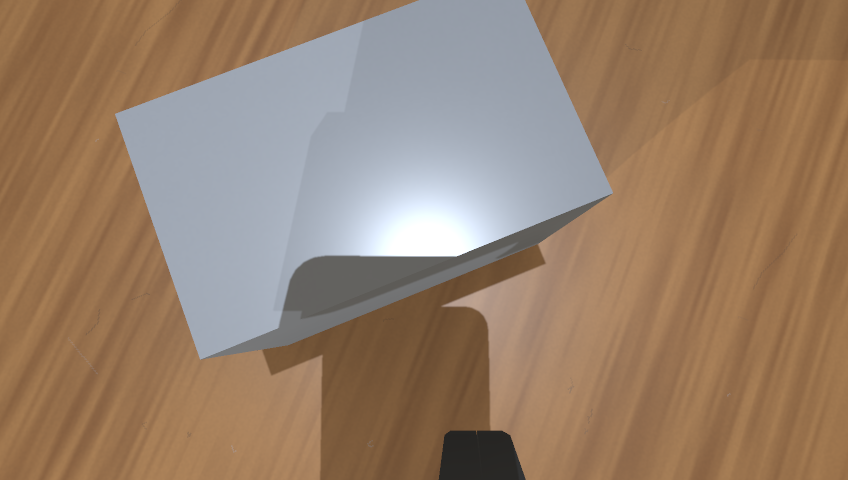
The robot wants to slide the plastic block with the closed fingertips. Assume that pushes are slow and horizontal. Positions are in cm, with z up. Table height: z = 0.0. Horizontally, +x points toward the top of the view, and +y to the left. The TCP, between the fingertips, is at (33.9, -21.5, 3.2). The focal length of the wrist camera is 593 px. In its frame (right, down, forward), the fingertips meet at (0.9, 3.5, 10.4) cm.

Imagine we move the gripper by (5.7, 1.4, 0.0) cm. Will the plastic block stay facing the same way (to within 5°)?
No.

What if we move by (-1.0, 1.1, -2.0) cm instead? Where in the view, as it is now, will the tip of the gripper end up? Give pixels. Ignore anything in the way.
(411, 468)

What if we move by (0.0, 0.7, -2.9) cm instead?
(431, 414)
